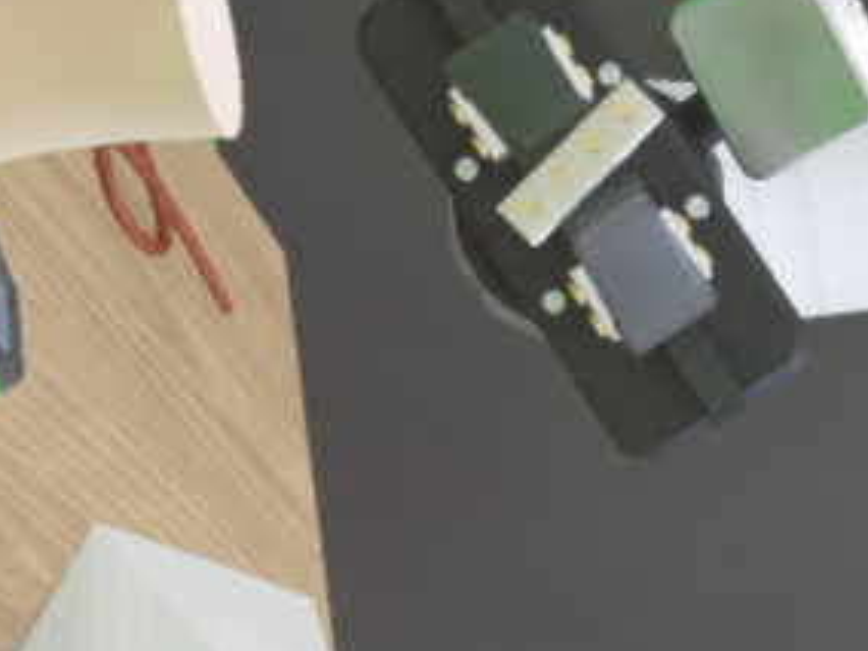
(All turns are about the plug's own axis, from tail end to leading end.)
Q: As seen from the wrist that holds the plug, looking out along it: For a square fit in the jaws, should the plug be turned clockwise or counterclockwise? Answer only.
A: Counterclockwise
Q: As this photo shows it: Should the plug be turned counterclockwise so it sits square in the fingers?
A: No
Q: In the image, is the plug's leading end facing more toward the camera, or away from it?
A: Toward
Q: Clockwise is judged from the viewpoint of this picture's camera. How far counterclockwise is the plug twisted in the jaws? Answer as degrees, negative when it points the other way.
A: 12
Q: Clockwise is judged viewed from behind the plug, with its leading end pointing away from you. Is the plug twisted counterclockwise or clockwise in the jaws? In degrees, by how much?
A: 12 degrees clockwise
